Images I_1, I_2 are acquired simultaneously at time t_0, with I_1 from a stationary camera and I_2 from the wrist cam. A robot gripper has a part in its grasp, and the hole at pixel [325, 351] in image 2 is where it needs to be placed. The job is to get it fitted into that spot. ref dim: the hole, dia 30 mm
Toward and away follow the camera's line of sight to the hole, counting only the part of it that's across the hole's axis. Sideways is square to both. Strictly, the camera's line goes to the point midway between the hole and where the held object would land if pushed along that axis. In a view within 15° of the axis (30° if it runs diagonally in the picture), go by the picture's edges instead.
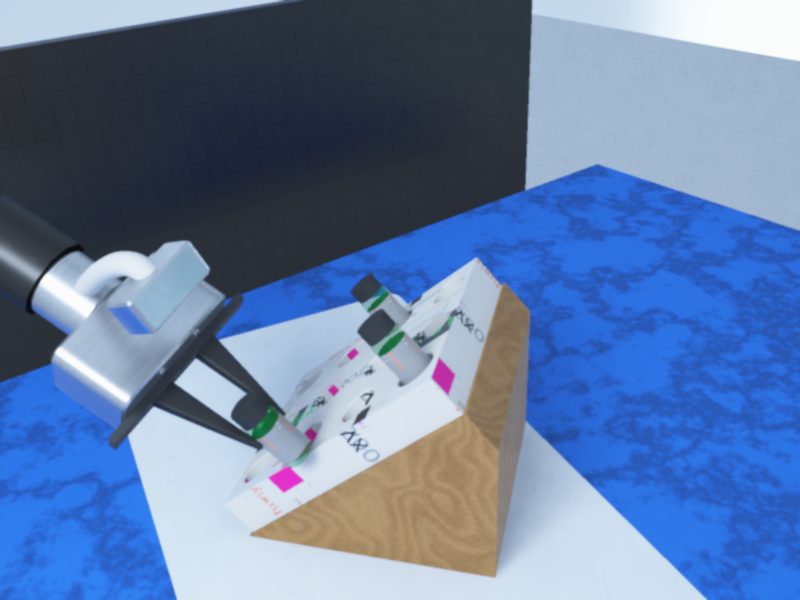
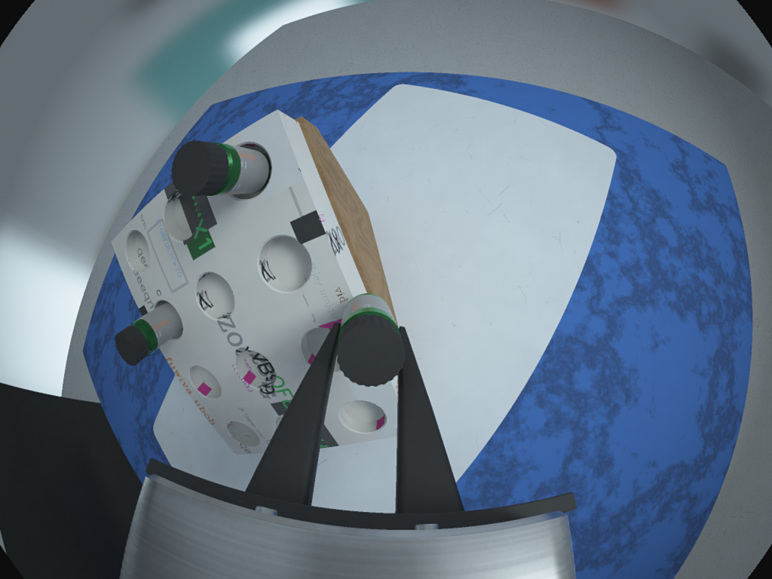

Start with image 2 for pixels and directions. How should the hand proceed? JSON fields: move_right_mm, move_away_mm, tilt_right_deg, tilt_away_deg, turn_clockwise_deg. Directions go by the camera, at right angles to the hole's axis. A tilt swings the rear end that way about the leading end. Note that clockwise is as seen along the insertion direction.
{"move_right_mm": -13.4, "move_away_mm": 32.9, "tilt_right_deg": -4, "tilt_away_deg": 13, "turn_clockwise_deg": 0}
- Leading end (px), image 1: [300, 454]
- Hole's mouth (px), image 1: [305, 437]
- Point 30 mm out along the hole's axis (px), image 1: [276, 408]
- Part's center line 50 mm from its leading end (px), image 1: [248, 410]
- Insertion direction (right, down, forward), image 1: [0.66, 0.72, 0.23]
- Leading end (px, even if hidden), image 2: [367, 315]
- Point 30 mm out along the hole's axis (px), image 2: [310, 383]
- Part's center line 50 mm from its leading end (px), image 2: [370, 351]
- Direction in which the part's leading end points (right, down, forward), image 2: [-0.09, -0.17, 0.98]
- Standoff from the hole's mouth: 3.7 mm
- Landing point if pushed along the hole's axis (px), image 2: [367, 312]
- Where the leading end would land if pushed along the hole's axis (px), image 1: [303, 458]
